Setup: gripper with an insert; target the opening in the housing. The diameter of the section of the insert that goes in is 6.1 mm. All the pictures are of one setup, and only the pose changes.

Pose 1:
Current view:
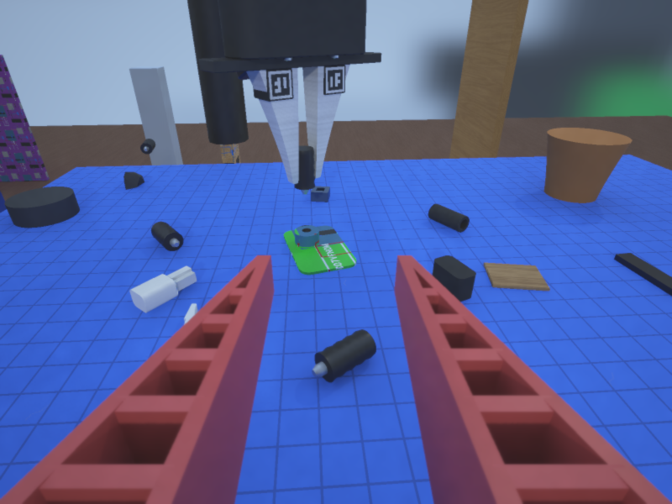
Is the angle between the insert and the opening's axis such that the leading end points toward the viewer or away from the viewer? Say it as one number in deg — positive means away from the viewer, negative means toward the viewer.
0.0
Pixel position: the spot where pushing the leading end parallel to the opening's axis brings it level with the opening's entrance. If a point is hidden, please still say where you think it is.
(306, 230)

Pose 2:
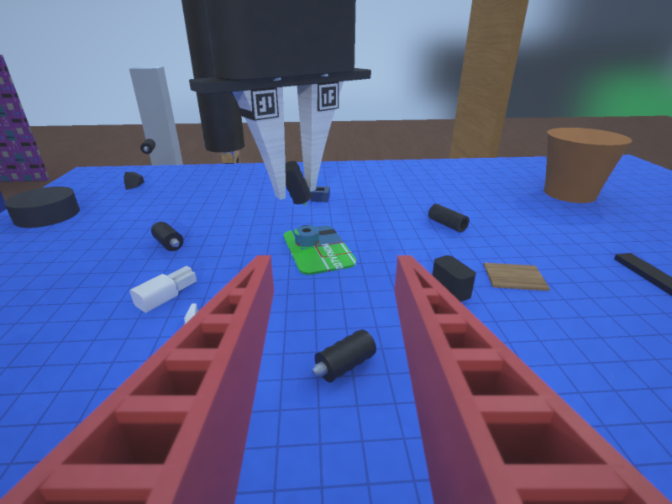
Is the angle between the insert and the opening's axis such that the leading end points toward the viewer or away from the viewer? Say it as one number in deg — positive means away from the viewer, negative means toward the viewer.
10.4
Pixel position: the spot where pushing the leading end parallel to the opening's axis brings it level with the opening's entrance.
(306, 228)

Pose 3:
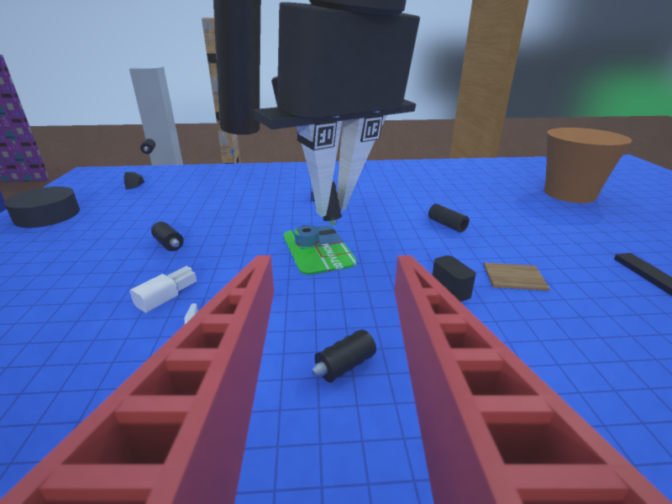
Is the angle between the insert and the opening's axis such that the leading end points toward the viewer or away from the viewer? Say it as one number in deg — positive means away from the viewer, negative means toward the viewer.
-10.1
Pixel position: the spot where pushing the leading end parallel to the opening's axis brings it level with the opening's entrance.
(334, 226)

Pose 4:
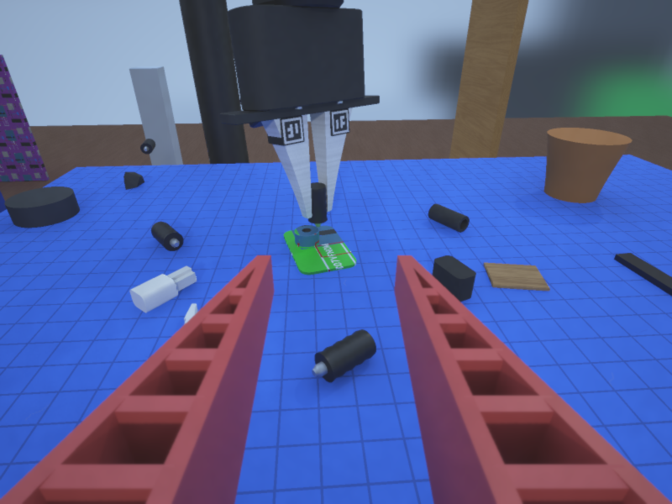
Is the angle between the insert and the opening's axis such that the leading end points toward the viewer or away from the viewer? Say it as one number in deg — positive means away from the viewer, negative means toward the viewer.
0.9
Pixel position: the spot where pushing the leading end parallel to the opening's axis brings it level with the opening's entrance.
(318, 226)
